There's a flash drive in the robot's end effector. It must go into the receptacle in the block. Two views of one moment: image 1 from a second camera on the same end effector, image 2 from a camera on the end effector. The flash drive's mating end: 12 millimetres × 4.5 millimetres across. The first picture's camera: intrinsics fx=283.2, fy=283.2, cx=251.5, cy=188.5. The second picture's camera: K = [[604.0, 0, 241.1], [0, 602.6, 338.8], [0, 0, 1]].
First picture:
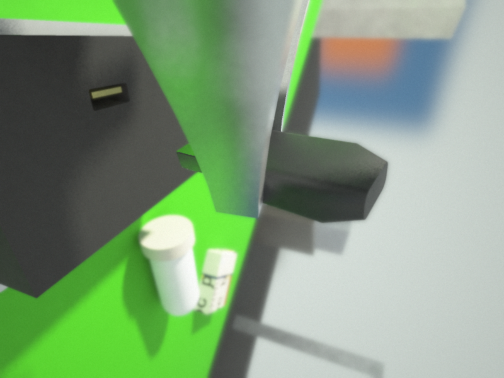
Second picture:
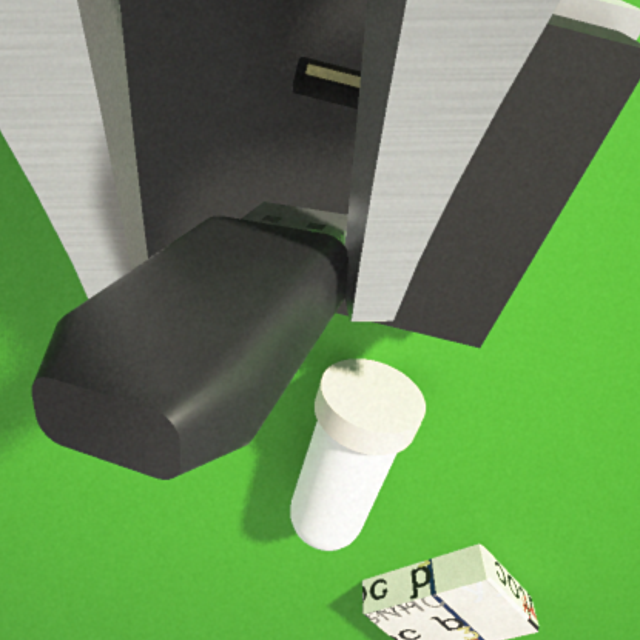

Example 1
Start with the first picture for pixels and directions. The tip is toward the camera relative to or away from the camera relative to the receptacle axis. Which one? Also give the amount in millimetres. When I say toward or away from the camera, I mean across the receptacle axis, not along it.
away, 2.8 mm

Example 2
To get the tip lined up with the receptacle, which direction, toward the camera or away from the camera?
toward

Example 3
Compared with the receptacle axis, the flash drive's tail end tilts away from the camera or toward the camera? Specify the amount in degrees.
toward, 18°

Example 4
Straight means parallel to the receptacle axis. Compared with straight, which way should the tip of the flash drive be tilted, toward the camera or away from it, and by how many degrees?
Toward the camera, 18°

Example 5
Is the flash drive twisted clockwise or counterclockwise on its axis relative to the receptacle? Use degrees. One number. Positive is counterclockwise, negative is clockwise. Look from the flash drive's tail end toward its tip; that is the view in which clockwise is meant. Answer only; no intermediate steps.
12

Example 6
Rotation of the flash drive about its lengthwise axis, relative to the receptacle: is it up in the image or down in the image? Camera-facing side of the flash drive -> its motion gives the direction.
down

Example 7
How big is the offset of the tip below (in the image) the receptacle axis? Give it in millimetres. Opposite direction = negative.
10.1

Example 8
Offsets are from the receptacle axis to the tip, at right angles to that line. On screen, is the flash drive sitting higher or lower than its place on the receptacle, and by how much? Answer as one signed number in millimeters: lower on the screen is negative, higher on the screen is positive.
-10.1 mm

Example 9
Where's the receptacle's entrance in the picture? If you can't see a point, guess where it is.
(110, 96)

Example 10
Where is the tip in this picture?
(196, 147)

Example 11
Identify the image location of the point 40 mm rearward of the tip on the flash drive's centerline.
(359, 185)

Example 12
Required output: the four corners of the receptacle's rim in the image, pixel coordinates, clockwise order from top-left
(88, 89), (126, 82), (130, 101), (93, 111)

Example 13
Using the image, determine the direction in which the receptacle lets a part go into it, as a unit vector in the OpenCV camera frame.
[-0.94, -0.17, 0.30]

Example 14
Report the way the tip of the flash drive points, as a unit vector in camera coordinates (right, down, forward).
[-0.79, -0.24, 0.56]

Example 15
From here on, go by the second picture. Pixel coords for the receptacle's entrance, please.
(337, 85)

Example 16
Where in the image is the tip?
(307, 225)

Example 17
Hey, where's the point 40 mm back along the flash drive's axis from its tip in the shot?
(126, 405)

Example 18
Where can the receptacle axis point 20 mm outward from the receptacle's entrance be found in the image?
(337, 132)

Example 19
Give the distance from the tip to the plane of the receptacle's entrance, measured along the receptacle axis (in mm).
24.1 mm

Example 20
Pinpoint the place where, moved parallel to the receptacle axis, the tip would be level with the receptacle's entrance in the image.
(314, 153)

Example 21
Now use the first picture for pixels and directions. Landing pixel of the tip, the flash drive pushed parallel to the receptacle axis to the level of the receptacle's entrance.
(118, 136)

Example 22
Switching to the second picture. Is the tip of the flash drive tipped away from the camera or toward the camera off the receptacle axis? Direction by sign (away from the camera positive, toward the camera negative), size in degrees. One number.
8

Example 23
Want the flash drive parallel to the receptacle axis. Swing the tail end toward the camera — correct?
no
